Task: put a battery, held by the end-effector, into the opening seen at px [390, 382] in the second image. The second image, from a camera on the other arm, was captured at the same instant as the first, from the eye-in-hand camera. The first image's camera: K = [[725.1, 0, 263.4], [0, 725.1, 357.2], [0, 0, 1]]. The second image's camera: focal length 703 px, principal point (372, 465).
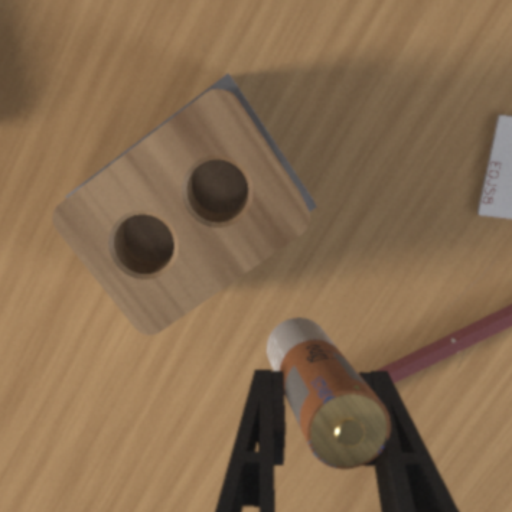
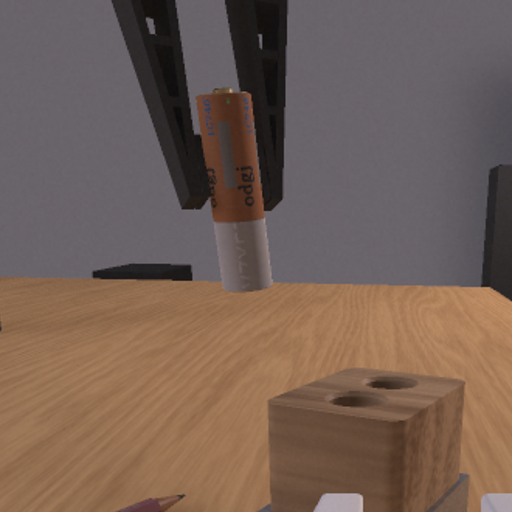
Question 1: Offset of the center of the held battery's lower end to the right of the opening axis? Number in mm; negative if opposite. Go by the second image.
-42.5
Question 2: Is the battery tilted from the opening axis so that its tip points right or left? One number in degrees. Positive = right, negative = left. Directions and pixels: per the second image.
5
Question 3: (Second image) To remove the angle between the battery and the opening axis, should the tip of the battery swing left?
yes
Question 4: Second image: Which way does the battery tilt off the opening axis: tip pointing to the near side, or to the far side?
far side
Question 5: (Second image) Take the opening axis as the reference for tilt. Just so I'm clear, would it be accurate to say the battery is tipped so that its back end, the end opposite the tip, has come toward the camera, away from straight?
Yes
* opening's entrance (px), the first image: (143, 245)
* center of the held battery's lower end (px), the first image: (297, 347)
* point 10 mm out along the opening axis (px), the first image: (137, 253)
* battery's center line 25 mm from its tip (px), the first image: (318, 382)
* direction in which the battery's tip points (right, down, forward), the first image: [-0.13, -0.29, 0.95]
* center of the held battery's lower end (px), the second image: (248, 287)
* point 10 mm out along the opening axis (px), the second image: (390, 350)
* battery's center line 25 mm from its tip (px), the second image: (236, 196)
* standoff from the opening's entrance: 28.1 mm
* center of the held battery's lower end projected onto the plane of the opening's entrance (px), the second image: (251, 382)
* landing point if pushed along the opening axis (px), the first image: (291, 312)
